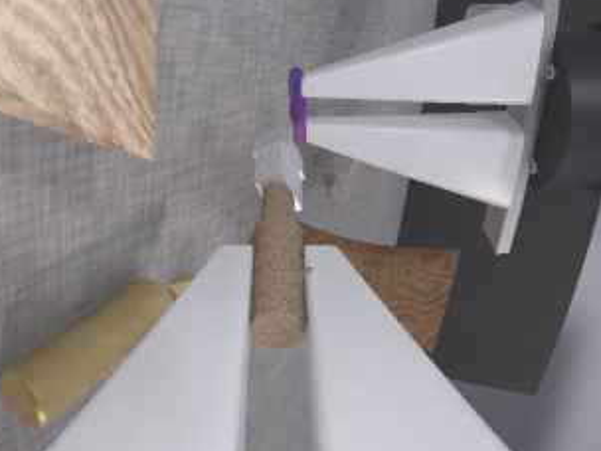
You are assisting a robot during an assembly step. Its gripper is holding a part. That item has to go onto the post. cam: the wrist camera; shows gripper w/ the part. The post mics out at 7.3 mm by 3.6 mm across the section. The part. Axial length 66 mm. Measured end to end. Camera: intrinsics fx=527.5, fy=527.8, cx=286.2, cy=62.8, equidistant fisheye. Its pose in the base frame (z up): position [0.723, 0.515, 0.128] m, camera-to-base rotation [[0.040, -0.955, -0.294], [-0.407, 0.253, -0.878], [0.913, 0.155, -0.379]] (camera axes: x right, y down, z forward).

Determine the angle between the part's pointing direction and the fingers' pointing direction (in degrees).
0.0
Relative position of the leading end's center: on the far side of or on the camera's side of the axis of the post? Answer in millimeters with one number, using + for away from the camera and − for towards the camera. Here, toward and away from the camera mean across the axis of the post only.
0.1
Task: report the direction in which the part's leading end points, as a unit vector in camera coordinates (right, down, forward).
[-0.01, -0.31, 0.95]
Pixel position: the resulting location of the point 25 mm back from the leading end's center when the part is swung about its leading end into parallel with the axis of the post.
[278, 199]
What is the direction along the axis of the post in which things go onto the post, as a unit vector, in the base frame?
[0.02, -0.91, -0.42]
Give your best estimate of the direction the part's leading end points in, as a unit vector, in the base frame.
[0.02, -0.91, -0.42]
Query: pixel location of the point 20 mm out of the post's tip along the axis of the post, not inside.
[302, 170]
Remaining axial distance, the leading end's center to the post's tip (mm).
8.2 mm
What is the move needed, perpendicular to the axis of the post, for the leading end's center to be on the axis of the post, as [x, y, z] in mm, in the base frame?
[0.6, -2.5, 5.5]
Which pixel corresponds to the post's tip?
[300, 135]
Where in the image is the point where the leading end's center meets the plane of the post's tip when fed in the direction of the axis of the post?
[279, 136]
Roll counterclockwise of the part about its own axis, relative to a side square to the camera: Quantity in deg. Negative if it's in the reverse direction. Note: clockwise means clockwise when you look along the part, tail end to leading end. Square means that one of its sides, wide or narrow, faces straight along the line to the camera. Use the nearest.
26.6
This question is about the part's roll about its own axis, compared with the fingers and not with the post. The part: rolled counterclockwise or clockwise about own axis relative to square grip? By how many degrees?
26.6° counterclockwise
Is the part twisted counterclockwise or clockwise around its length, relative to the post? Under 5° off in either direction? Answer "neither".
counterclockwise
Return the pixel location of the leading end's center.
[278, 149]
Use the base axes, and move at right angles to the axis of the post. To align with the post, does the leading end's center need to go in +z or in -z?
+z
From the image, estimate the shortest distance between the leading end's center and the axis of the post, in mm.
6.1
